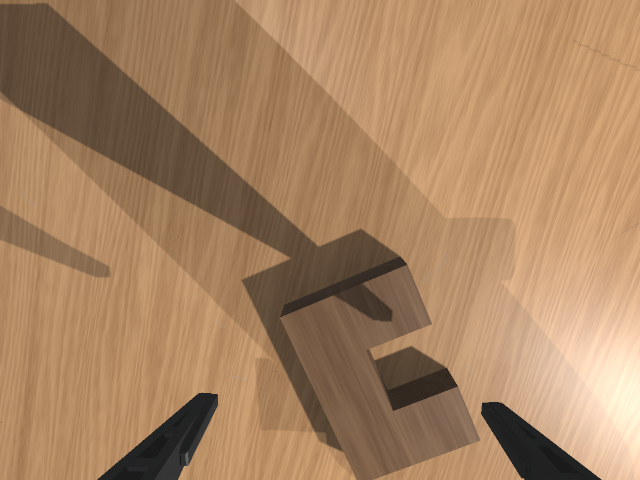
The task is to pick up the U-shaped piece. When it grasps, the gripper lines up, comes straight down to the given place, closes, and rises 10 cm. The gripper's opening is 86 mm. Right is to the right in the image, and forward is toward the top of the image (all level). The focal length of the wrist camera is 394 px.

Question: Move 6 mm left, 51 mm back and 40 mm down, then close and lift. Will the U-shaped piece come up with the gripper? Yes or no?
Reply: No
